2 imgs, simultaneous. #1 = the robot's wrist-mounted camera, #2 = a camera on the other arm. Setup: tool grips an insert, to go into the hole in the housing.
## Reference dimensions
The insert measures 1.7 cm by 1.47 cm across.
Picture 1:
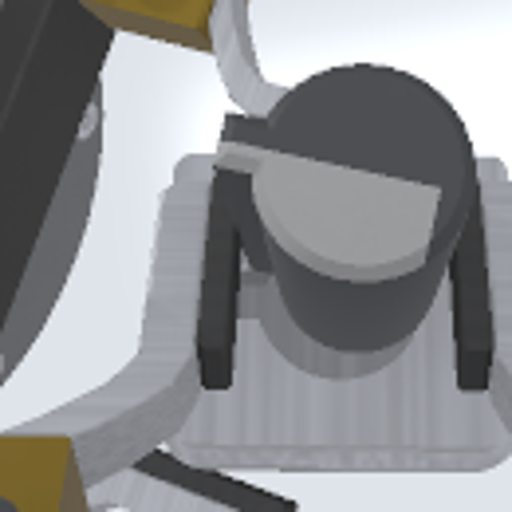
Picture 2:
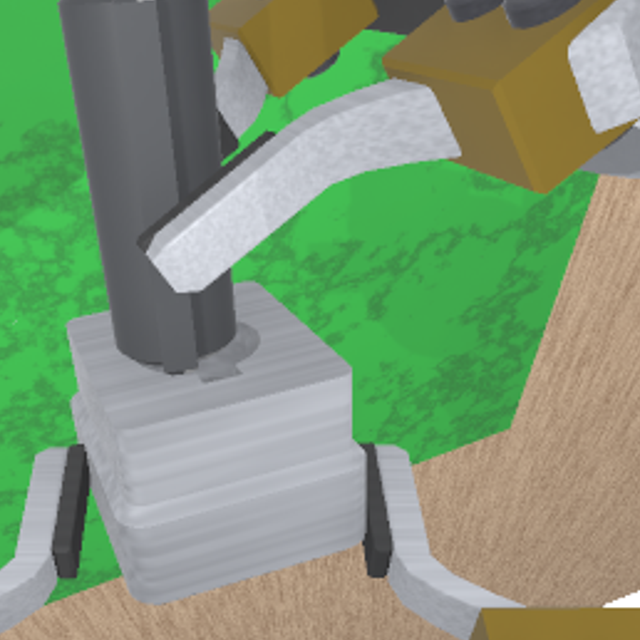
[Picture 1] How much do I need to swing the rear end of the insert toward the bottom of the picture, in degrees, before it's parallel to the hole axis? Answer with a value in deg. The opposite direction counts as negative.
0.0
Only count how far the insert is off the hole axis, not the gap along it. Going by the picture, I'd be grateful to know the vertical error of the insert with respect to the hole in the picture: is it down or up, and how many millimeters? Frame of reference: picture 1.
Up, 1.9 mm
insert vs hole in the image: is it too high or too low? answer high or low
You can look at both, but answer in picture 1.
high
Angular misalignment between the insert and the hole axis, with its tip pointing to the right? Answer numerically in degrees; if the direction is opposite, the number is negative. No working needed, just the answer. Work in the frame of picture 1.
0.0
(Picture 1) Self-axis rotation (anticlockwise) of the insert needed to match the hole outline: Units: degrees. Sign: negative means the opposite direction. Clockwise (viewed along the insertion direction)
12.7
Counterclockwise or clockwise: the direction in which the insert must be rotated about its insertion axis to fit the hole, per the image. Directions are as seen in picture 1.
counterclockwise
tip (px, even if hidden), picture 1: (357, 274)
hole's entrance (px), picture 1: (339, 295)
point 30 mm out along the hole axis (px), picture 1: (338, 223)
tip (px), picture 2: (176, 341)
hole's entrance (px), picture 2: (196, 344)
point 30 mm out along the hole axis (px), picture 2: (164, 76)
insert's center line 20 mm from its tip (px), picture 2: (155, 174)
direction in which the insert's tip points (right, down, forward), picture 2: [0.10, 0.85, 0.52]
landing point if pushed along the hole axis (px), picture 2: (177, 342)
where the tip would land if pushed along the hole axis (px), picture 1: (357, 274)
